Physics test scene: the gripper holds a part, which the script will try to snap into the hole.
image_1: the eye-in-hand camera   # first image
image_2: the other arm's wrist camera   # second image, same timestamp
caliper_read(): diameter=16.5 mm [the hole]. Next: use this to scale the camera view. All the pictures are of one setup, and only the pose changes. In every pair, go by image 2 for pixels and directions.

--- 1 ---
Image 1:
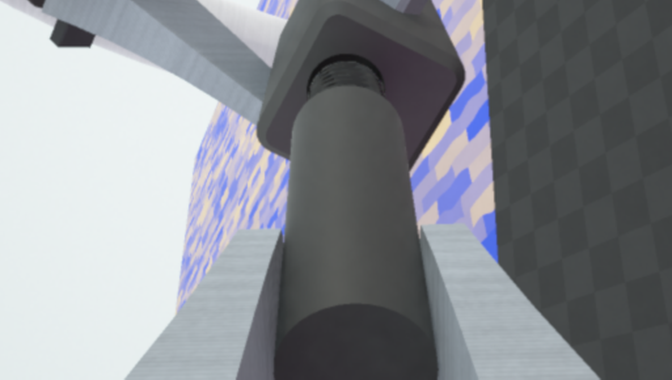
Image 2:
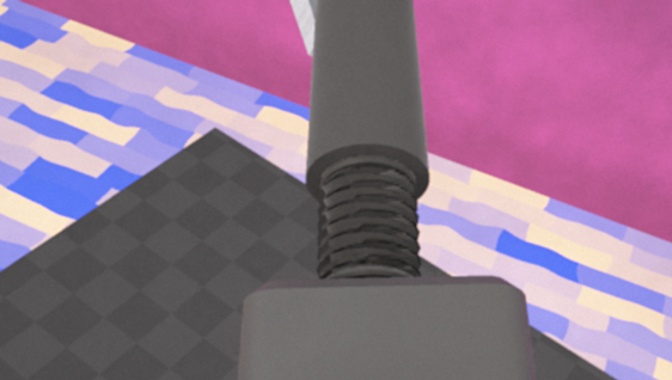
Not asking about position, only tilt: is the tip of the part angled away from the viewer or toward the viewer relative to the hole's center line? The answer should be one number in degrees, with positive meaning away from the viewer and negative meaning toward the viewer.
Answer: 0
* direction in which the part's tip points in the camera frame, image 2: [0.02, 0.90, -0.43]

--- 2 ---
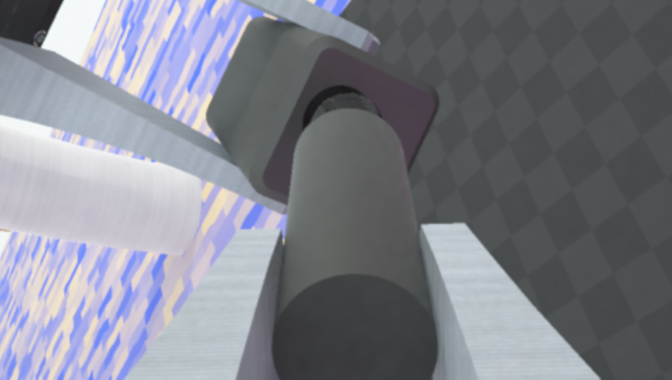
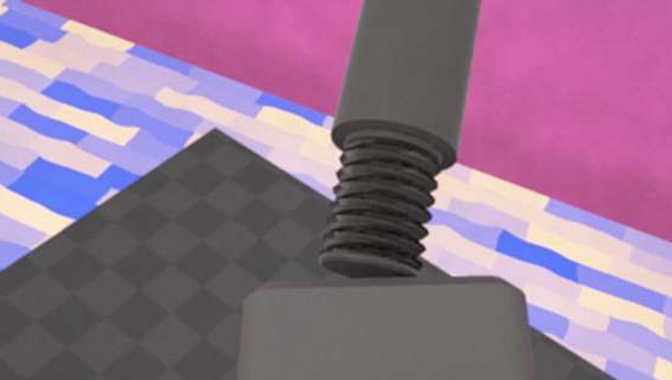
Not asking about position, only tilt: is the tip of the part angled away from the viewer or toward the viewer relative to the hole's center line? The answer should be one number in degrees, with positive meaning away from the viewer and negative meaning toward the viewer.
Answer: 15
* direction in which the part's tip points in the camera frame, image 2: [-0.19, 0.97, -0.17]

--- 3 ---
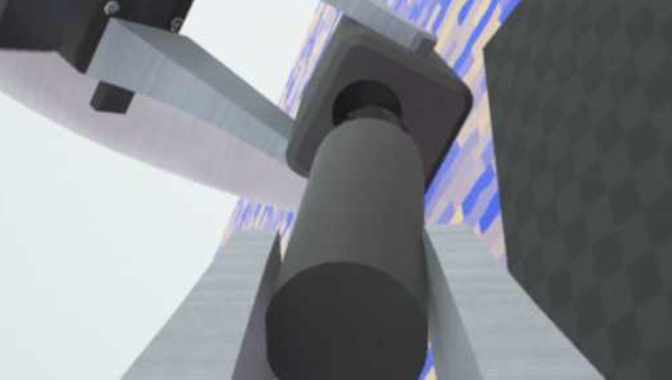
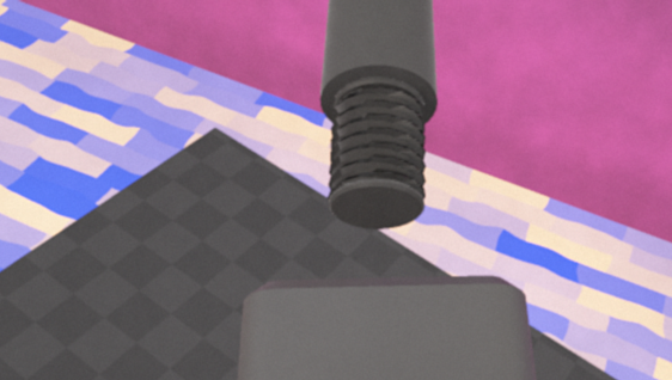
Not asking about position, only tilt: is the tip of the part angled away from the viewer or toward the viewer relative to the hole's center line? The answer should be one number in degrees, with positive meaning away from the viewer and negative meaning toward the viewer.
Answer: 4
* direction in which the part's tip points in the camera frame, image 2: [-0.02, 0.93, -0.36]

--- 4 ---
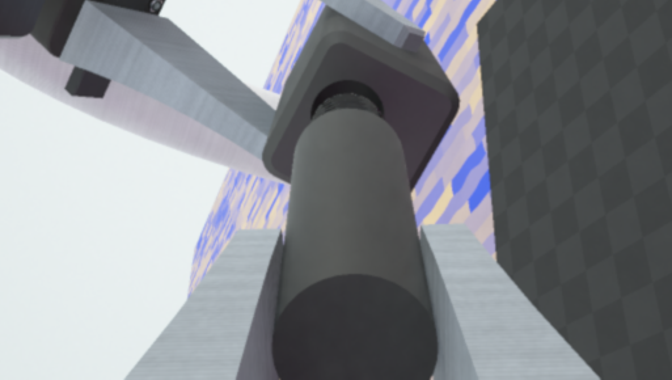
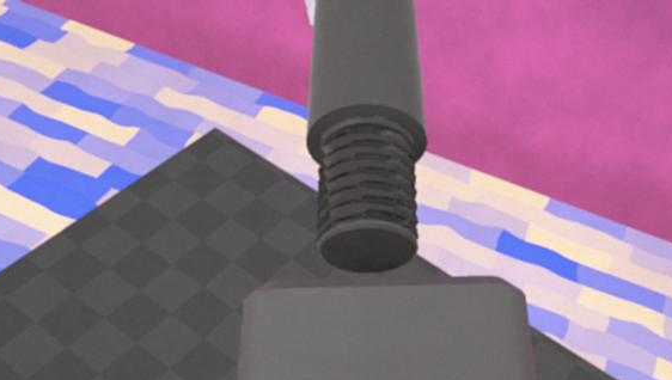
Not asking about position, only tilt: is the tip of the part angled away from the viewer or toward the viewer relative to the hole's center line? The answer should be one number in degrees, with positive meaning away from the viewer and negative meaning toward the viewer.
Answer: 0
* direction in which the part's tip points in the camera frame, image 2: [0.02, 0.91, -0.42]

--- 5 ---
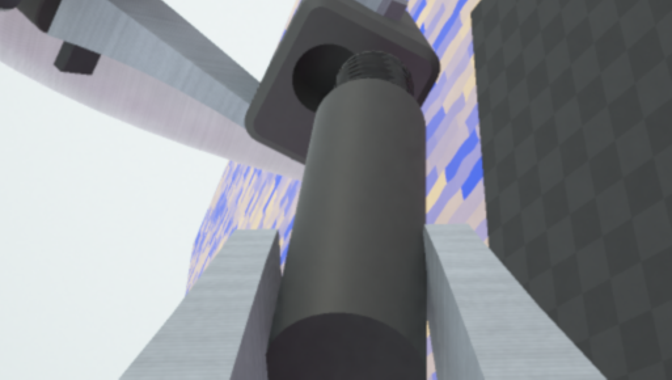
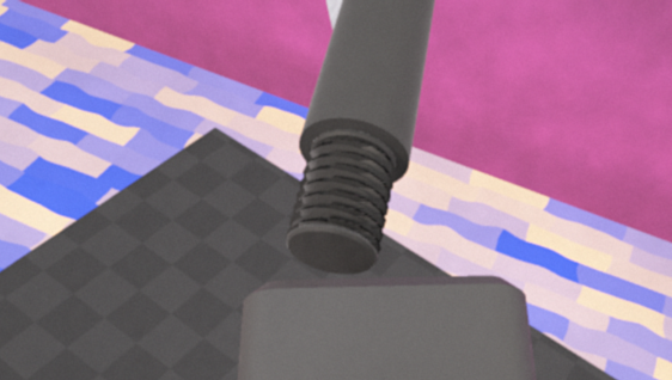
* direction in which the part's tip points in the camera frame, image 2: [-0.17, 0.89, -0.42]

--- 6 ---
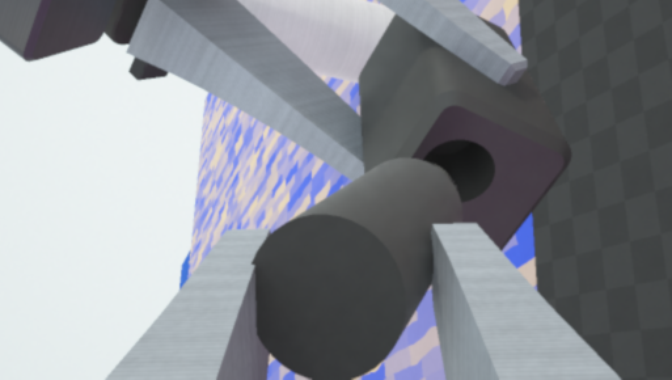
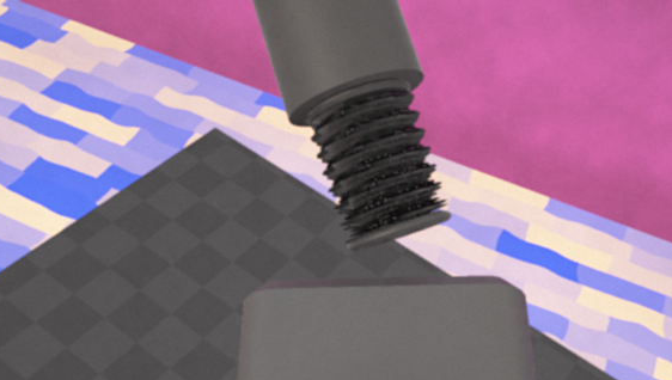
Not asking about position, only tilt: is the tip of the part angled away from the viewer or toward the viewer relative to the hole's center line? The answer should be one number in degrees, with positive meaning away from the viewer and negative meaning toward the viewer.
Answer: 27
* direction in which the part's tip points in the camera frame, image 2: [0.31, 0.95, 0.02]
